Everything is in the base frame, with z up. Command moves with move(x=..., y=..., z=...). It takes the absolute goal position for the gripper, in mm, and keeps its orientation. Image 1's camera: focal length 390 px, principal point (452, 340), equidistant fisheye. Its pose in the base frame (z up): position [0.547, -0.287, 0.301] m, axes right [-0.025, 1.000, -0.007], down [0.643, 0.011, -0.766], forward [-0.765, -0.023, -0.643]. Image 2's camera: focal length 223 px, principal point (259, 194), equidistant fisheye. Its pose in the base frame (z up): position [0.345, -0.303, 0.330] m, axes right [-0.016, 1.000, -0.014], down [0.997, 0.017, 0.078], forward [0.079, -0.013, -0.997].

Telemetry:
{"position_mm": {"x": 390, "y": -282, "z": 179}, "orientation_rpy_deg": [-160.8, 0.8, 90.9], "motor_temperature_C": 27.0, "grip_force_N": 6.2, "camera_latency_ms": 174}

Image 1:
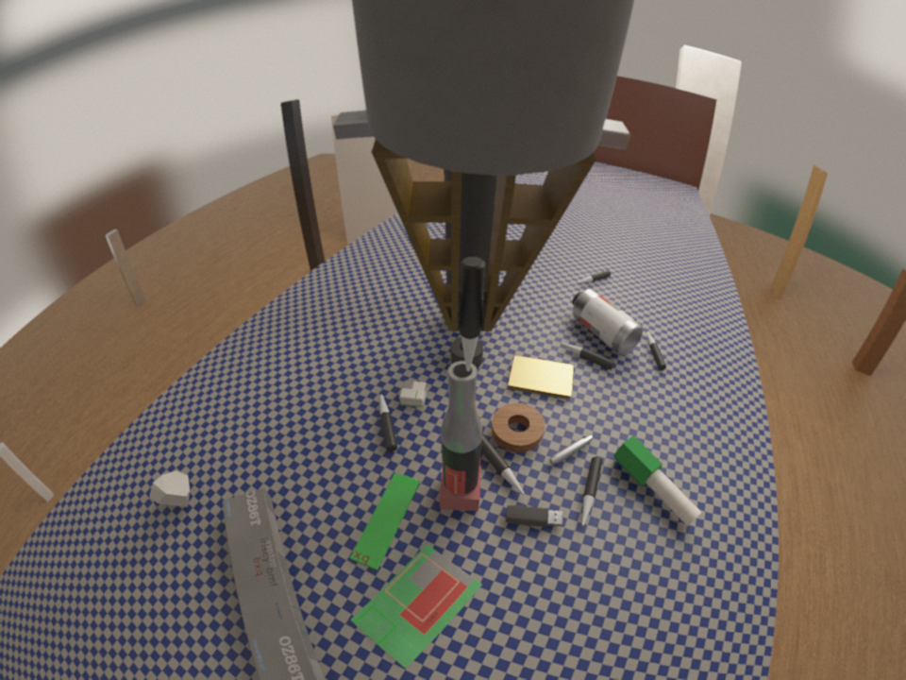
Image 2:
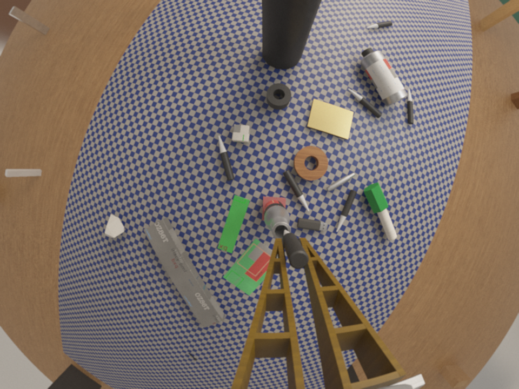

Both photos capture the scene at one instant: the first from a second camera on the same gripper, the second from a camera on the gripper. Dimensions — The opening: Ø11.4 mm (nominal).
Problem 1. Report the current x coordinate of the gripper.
390 mm
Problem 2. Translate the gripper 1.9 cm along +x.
move(x=409, y=-282, z=179)
